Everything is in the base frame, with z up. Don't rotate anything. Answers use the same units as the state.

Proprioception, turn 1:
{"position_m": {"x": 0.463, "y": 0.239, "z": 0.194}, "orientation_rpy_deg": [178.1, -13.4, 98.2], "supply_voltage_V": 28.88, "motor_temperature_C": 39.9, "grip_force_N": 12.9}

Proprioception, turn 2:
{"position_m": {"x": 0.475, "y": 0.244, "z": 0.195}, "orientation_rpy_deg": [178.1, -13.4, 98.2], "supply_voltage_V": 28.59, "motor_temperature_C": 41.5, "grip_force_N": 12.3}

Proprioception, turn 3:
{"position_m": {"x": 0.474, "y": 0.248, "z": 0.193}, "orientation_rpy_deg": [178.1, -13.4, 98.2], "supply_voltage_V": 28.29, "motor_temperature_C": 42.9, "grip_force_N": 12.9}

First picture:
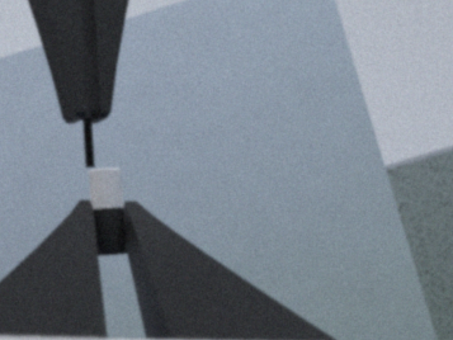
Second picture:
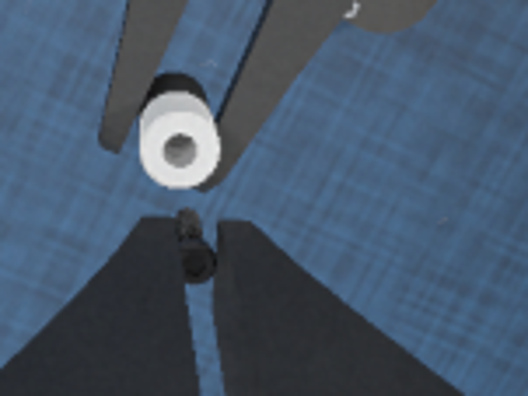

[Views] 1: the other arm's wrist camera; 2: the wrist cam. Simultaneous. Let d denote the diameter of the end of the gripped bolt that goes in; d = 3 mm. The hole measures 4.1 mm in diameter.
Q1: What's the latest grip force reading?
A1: 12.9 N
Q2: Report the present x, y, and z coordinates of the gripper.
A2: {"x": 0.474, "y": 0.248, "z": 0.193}
